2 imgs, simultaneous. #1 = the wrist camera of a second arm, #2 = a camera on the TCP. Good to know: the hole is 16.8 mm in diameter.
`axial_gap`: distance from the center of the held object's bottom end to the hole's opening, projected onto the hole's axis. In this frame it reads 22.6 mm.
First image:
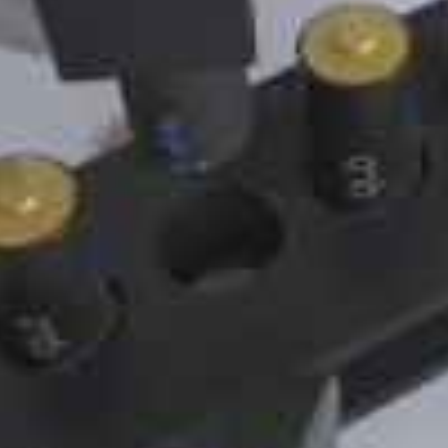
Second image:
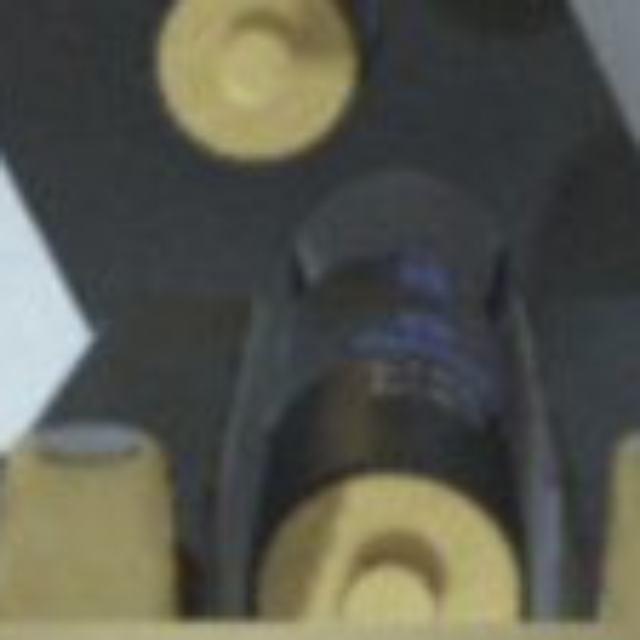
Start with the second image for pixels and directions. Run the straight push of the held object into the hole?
Yes. It's lined up and straight, so push it straight in.
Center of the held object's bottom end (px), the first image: (193, 126)
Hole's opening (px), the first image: (217, 237)
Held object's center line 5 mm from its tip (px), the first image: (186, 97)
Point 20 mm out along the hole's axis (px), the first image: (195, 135)
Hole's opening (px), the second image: (399, 279)
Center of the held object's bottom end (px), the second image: (388, 353)
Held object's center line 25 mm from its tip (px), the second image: (388, 458)
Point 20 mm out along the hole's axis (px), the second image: (401, 343)
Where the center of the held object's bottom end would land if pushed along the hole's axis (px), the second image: (388, 280)
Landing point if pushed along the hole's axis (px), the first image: (218, 242)
